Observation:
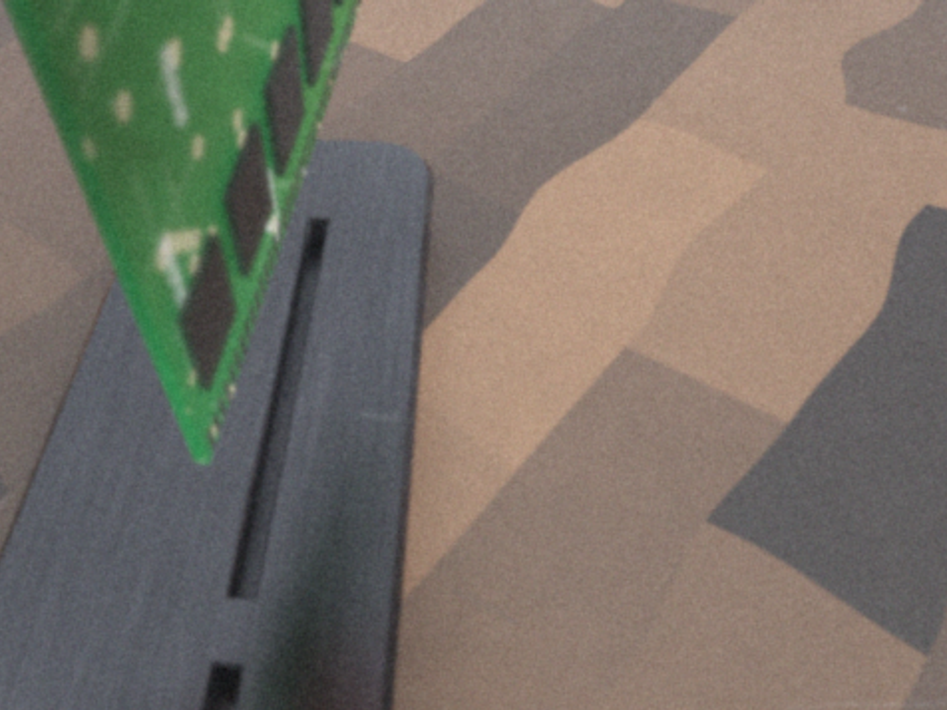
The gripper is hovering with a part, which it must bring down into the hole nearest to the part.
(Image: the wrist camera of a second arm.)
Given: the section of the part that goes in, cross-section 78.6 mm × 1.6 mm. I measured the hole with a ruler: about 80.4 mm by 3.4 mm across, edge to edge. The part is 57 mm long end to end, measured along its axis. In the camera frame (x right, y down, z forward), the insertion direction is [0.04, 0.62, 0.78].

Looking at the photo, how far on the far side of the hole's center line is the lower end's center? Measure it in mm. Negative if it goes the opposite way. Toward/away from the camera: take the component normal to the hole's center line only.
-2.6

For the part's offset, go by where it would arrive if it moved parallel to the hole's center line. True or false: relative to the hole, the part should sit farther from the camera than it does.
True

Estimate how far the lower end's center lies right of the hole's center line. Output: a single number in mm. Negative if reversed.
3.2

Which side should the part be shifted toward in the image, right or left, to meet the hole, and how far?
Left, 3.2 mm

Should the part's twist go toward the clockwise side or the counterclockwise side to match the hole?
counterclockwise

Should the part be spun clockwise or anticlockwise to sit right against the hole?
anticlockwise

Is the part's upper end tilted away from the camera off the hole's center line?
no

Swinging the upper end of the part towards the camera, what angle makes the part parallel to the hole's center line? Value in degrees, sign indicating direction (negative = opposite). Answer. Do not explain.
-12

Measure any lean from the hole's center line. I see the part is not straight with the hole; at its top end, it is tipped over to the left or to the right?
It is tipped to the left.

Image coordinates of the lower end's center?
[295, 186]

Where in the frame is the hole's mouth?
[286, 373]

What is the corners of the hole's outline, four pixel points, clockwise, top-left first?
[309, 216], [328, 217], [254, 597], [228, 595]

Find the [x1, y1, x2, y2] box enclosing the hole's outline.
[228, 216, 328, 597]

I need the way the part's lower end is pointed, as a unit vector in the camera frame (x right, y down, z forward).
[0.08, 0.44, 0.89]

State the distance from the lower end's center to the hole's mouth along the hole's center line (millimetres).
34.6 mm

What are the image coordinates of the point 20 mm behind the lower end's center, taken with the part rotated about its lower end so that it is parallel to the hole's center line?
[283, 21]

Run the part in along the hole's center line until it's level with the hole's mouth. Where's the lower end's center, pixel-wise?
[308, 383]
